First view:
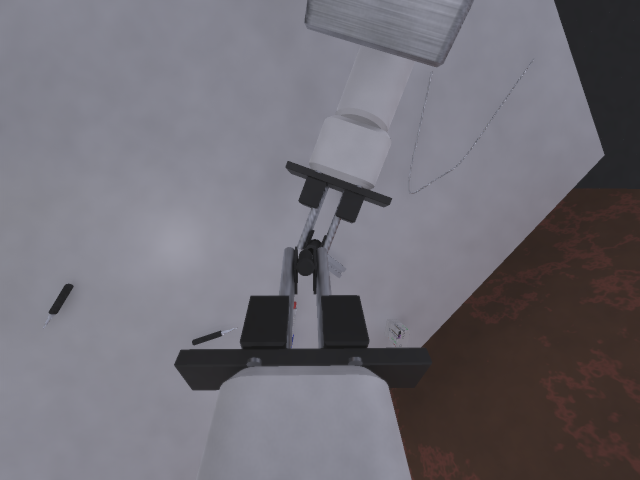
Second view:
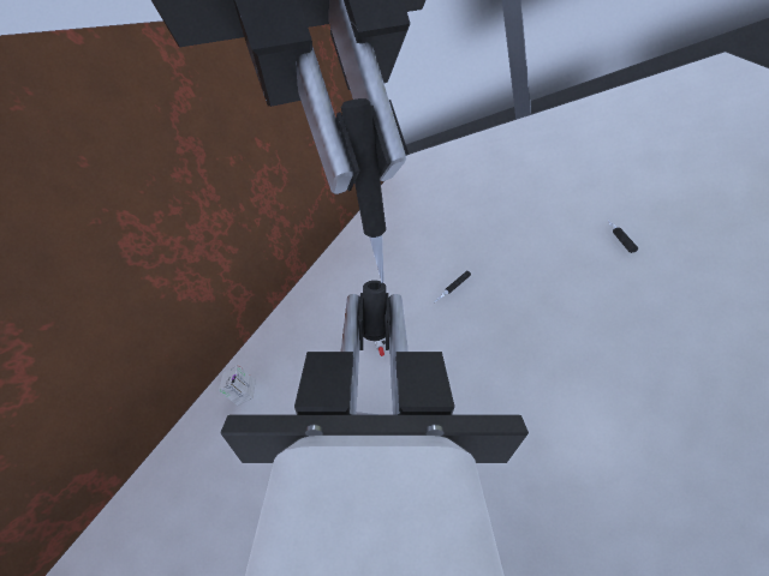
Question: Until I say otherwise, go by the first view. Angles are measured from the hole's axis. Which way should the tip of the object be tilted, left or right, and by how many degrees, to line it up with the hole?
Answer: Right, 10 degrees
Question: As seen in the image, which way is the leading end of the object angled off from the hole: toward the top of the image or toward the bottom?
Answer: bottom
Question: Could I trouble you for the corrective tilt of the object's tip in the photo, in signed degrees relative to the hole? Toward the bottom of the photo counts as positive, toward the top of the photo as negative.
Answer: -3°
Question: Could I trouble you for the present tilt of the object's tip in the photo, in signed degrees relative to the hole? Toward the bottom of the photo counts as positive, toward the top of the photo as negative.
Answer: +3°
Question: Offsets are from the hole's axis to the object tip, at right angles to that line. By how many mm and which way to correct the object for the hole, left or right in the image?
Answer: 4 mm right
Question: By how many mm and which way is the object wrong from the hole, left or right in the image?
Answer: 4 mm left
